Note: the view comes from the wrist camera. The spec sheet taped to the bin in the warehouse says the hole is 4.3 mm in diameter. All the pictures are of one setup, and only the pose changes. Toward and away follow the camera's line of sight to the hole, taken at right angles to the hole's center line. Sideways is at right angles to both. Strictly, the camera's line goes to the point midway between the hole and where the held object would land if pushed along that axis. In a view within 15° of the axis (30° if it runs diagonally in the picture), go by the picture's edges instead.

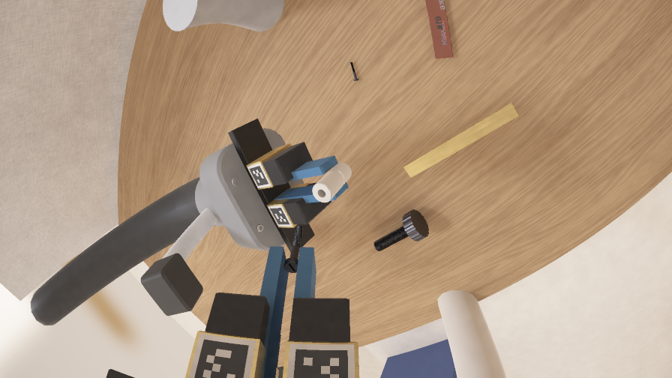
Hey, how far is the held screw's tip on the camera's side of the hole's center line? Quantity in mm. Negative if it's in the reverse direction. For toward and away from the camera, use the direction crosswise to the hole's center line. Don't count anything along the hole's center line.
2.6
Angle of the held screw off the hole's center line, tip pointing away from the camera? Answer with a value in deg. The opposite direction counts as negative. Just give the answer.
15.3
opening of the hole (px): [321, 193]
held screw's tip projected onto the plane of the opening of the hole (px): [329, 194]
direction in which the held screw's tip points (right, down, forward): [0.00, -0.49, 0.87]

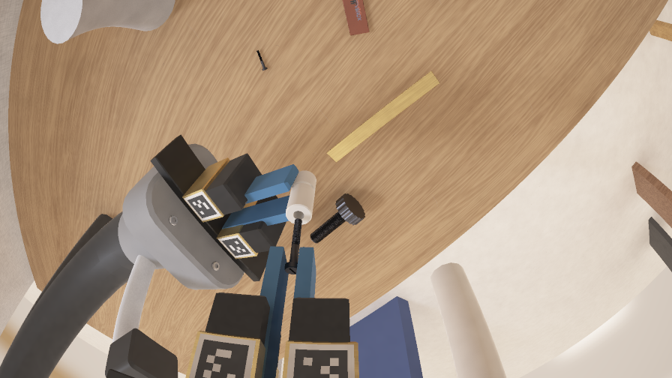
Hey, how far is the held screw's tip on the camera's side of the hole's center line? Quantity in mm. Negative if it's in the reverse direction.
-1.2
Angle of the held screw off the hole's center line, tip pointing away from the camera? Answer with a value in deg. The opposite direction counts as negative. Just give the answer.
-10.6
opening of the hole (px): [298, 215]
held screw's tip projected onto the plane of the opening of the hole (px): [298, 217]
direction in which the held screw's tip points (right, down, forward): [0.00, -0.70, 0.71]

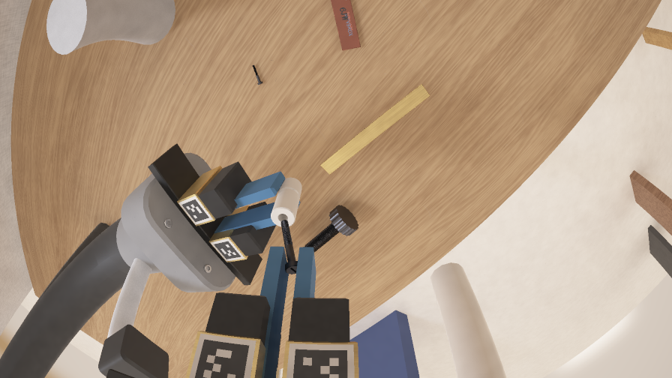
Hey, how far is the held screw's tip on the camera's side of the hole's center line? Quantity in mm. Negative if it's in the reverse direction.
3.7
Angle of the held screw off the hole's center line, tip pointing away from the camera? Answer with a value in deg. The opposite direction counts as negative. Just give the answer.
-7.1
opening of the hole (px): [282, 218]
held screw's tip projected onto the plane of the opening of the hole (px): [287, 211]
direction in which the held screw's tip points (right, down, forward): [-0.26, -0.66, 0.70]

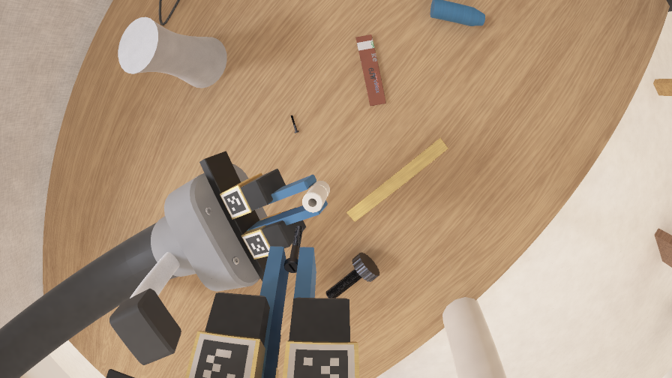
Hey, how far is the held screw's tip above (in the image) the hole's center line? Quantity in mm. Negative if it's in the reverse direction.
-1.5
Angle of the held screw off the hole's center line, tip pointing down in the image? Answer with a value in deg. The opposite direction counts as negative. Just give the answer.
-14.5
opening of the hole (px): [312, 202]
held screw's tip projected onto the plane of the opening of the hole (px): [313, 205]
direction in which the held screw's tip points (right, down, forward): [0.00, -0.49, 0.87]

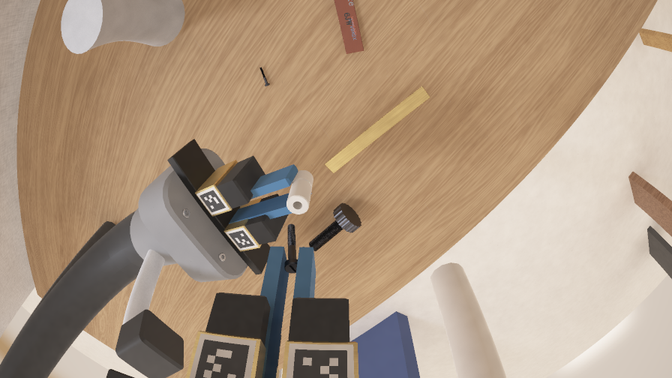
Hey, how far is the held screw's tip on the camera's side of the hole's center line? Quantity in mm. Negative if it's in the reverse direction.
2.4
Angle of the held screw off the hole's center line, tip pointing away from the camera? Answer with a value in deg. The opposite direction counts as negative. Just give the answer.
-0.5
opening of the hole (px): [297, 205]
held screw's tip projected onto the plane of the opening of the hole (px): [297, 200]
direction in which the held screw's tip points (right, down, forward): [-0.15, -0.54, 0.83]

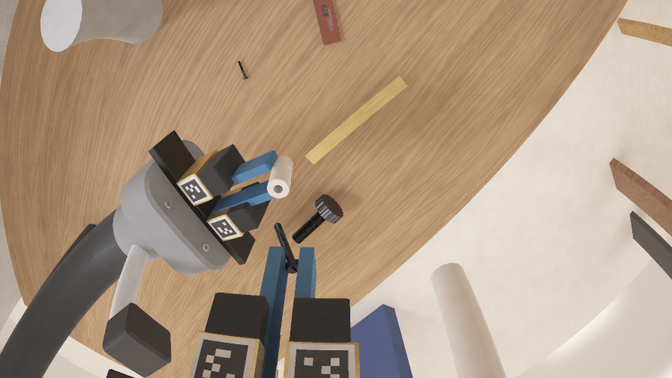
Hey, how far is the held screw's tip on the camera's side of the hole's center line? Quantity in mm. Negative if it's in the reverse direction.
-1.5
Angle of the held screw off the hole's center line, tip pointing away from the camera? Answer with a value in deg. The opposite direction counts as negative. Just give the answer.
-2.4
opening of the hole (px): [278, 189]
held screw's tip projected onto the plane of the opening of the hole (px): [282, 193]
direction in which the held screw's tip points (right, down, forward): [-0.40, -0.58, 0.71]

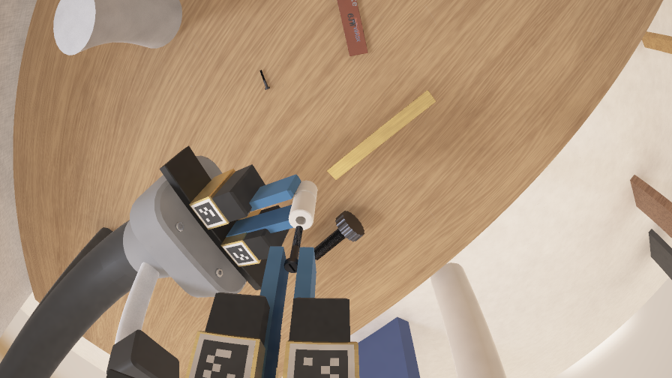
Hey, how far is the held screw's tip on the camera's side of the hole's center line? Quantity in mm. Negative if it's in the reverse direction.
0.0
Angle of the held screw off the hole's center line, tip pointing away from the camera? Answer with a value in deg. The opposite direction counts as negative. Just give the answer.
0.0
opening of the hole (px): [300, 220]
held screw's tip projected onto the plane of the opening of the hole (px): [300, 220]
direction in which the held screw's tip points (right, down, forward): [0.00, -0.49, 0.87]

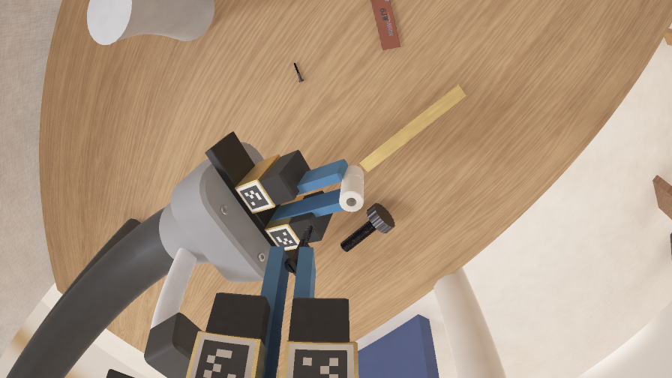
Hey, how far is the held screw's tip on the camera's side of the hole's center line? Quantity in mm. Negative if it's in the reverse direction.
-5.8
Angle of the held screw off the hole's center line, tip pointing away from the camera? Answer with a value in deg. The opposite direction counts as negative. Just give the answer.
-2.6
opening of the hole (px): [351, 202]
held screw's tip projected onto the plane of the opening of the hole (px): [315, 207]
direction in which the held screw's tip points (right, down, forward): [0.22, -0.51, 0.83]
